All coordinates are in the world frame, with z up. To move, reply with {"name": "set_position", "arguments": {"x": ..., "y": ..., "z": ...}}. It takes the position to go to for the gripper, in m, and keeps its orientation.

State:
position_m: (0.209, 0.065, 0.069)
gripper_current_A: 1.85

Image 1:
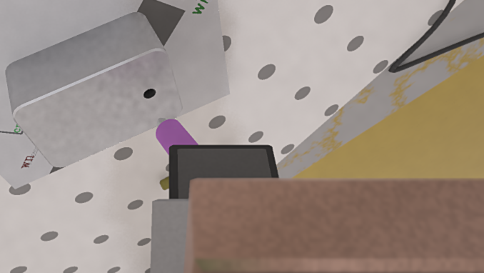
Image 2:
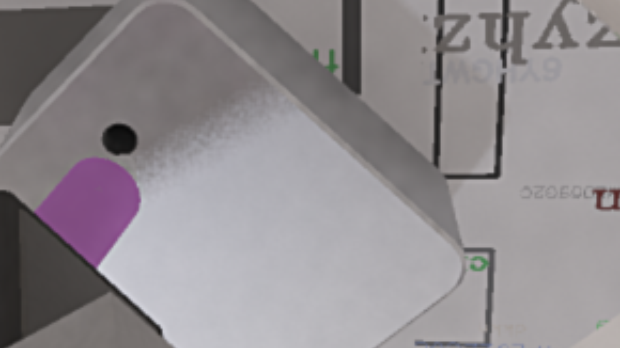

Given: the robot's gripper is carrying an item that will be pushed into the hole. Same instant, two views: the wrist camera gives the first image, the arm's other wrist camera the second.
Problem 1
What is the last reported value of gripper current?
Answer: 1.85 A
